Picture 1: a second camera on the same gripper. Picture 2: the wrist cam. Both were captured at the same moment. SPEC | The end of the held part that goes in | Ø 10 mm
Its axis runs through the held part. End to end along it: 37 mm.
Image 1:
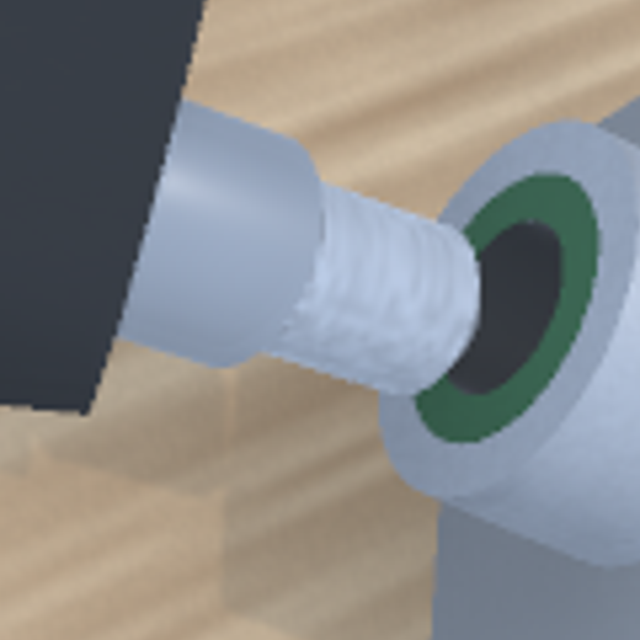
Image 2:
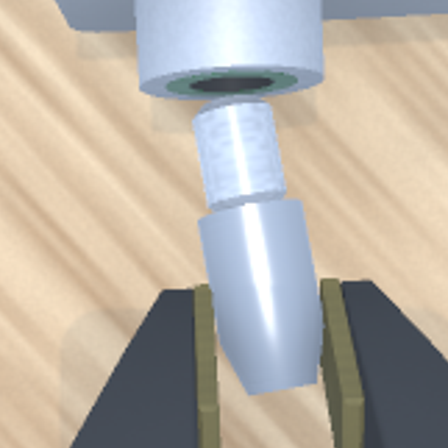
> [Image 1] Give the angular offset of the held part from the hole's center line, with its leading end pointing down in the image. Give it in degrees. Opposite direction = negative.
-4
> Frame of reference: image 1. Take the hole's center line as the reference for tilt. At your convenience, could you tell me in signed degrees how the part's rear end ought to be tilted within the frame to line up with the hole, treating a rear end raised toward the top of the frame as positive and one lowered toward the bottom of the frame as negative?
+4°
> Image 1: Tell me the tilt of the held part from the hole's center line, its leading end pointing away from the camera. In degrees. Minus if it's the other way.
+7
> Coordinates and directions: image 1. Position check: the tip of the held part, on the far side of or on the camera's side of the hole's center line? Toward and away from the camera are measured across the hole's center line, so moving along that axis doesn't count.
Far side
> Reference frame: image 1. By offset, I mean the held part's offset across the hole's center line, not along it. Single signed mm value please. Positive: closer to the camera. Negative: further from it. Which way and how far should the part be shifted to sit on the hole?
3.2
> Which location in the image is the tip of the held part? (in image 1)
(439, 317)
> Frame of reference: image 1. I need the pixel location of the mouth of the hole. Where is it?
(502, 307)
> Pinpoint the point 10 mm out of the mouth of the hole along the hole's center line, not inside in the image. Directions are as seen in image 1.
(360, 242)
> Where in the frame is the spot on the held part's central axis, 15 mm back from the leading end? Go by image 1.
(231, 245)
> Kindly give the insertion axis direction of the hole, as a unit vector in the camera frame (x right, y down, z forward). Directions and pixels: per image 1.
[0.85, 0.35, 0.40]
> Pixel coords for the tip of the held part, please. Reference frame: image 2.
(229, 102)
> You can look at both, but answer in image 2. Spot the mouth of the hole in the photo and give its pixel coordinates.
(231, 84)
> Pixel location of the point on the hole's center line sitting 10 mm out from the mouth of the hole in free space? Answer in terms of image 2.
(235, 165)
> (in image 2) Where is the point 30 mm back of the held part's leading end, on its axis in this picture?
(272, 337)
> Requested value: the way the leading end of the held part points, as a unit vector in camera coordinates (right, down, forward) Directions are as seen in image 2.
[-0.18, -0.98, 0.03]
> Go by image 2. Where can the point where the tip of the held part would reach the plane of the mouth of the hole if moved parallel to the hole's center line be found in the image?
(228, 89)
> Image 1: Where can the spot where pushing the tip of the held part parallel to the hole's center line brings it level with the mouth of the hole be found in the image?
(461, 326)
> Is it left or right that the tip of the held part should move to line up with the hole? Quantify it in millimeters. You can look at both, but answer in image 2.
Right, 0.4 mm
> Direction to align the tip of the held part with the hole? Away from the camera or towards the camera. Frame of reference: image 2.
Towards
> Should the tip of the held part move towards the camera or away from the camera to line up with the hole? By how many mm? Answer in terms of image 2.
Towards, 3.7 mm
